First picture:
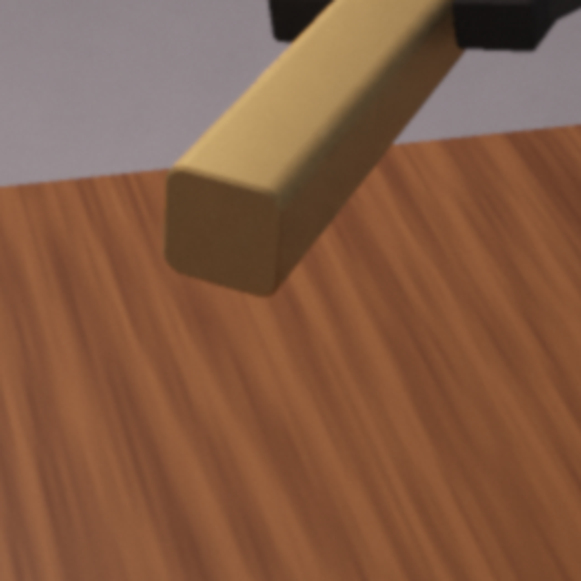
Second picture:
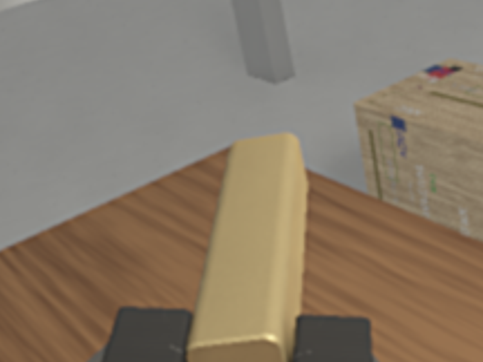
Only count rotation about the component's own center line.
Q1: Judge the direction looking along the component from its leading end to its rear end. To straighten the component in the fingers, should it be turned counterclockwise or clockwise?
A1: counterclockwise

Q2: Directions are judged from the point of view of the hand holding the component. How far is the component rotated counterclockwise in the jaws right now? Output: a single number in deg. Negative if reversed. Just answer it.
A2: +12
